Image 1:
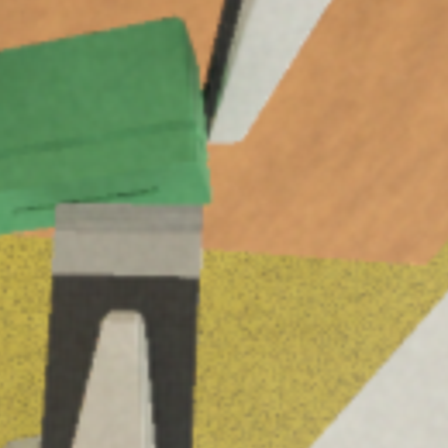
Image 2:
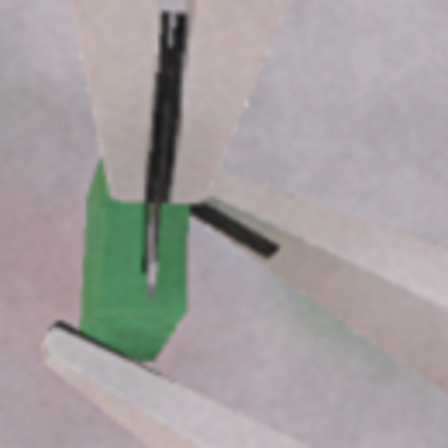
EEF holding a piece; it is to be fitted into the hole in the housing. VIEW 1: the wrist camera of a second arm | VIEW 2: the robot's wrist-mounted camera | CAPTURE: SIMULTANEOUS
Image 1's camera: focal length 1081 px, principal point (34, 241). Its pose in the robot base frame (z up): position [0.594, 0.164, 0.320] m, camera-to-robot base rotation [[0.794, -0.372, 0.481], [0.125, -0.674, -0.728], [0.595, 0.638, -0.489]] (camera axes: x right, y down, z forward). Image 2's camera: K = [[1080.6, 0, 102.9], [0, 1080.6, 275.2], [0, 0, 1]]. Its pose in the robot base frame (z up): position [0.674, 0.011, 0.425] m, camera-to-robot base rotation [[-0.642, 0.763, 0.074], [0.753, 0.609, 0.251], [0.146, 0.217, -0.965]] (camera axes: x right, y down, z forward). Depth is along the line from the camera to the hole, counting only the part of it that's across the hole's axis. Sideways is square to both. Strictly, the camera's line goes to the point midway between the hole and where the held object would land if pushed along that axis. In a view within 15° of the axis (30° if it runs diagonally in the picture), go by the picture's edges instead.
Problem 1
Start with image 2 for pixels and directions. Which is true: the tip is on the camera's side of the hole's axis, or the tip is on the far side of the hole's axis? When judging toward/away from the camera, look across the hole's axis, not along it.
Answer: Camera's side
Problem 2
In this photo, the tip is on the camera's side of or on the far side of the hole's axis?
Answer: Camera's side
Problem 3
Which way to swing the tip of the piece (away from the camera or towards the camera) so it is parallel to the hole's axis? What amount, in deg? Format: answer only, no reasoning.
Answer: Away, 5 degrees
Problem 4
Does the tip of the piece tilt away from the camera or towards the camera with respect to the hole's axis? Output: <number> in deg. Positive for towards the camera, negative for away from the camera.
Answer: 5
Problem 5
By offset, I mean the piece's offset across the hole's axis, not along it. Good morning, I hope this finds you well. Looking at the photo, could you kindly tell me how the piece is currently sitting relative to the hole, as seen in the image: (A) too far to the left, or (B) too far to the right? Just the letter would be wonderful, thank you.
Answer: B
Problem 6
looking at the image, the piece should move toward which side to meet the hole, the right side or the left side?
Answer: the left side
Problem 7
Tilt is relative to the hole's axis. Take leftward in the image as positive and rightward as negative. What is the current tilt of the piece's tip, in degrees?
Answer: -13°
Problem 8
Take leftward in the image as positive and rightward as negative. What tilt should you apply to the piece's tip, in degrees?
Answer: 13°
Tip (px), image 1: (128, 204)
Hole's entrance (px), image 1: (84, 201)
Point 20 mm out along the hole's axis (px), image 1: (90, 336)
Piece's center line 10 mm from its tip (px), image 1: (124, 275)
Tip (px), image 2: (151, 247)
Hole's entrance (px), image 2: (147, 217)
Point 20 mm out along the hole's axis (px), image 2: (175, 157)
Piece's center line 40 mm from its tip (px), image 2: (167, 74)
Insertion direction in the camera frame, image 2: [-0.19, 0.42, 0.89]
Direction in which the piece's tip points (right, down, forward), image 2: [-0.02, 0.57, 0.82]
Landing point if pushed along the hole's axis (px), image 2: (149, 251)
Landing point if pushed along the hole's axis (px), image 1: (127, 193)
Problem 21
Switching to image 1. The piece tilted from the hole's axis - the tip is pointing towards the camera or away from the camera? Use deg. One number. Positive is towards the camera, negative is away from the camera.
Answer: 12
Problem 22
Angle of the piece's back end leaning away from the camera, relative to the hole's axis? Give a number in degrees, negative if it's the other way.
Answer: 12
